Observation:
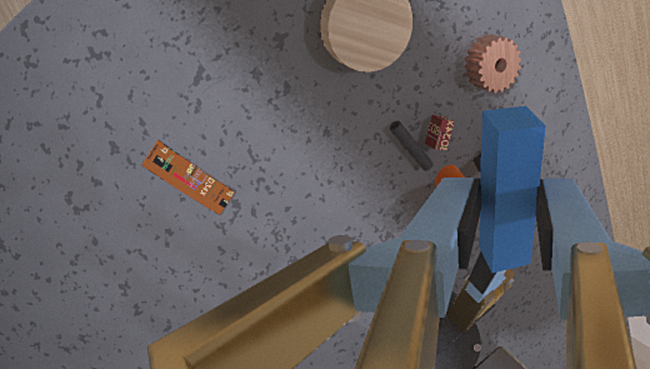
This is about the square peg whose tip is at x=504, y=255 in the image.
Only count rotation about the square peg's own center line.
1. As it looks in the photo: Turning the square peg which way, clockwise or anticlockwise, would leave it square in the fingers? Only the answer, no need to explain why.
clockwise

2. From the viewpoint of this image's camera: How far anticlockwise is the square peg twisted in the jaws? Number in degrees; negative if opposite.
+22
